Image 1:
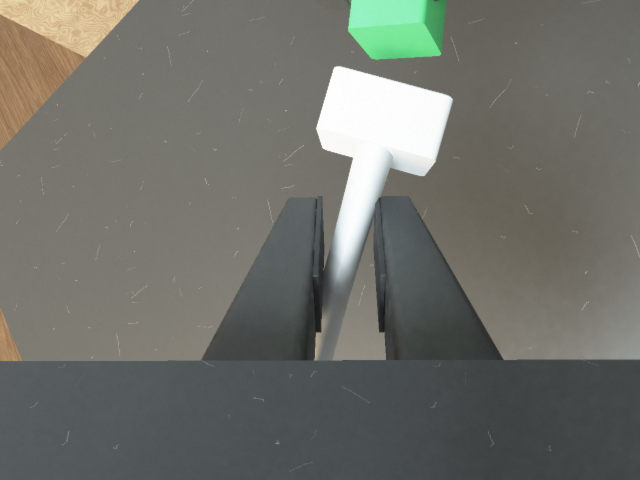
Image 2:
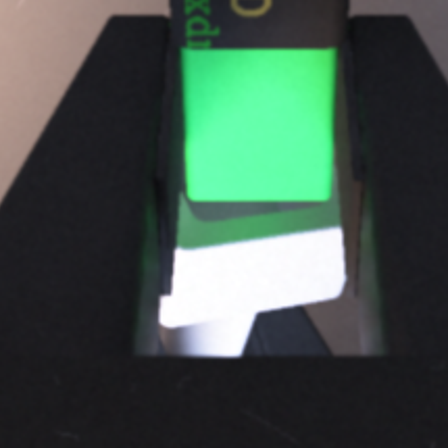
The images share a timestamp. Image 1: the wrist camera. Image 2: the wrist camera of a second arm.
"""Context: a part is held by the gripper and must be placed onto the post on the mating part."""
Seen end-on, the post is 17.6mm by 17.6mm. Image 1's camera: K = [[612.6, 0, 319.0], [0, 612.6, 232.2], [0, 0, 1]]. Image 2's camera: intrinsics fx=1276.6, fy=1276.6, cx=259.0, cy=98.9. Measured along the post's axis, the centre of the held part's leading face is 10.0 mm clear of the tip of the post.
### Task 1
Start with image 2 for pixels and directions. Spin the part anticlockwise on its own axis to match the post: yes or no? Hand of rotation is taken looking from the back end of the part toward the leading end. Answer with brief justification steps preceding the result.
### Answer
Across its leading end, its midline runs from (143, 178) to (329, 154)
Matched to the post, that would run from (139, 152) to (337, 179)
So it's rolled about 21° clockwise
Answer: yes

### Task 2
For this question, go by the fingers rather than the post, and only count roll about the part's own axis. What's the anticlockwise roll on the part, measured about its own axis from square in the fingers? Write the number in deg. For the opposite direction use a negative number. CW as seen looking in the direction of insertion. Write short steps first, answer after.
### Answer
Across its leading end, its midline runs from (143, 178) to (329, 154)
Square in the fingers, that would run from (143, 179) to (328, 153)
So it's rolled about 1° anticlockwise
Answer: 1

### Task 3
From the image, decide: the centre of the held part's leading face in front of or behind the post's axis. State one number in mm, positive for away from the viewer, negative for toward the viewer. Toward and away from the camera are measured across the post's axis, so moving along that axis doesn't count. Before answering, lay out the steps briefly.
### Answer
Image 2: leading end at (239, 165), post at (259, 152)
Image 1: leading end at (390, 96), post at (395, 42)
Let g be the gap along the axis, d the offset away from image 2's camera, and s the offset to the right in image 2
s ≈ -2.7 mm
In image 2 it looks 1.9 mm out along the axis: 0.75 g - 0.67 d - 0.01 s = 1.9
In image 1 it looks 12.7 mm out along the axis: 0.92 g + 0.38 d - 0.13 s = 12.7
Solving: g = 10.0 mm, d = 8.4 mm
Answer: 8.4

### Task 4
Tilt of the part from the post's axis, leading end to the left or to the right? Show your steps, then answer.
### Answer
Leading end at (239, 165)
30 mm back along its center line: (205, 310)
If it were straight, that would be at (241, 312)
The difference has a component of 35.7 px to the left
At about 6.59 px/mm, that's 35.7 / 6.59 = 5.4 mm
Its back end leans asin(5.4 / 30) = 10° that way, so its leading end points to the right
Answer: right

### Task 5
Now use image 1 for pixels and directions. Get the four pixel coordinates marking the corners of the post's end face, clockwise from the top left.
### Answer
(346, 28), (423, 22), (442, 55), (372, 59)

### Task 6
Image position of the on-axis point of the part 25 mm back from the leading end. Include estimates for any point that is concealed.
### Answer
(362, 195)

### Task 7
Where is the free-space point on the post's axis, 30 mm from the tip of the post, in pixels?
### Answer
(381, 169)

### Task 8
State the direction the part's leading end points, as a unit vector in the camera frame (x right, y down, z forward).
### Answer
[0.28, -0.96, 0.02]

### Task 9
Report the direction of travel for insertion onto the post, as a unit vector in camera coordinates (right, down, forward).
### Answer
[0.12, -0.99, 0.10]

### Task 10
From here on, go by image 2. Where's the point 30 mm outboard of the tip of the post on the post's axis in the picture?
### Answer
(259, 310)

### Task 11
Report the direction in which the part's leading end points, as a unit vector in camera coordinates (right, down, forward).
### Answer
[0.18, -0.76, -0.62]

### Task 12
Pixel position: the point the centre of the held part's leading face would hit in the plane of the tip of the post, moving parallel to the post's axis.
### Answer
(238, 109)

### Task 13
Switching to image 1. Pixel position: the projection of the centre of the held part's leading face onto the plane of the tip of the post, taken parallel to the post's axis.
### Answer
(395, 57)
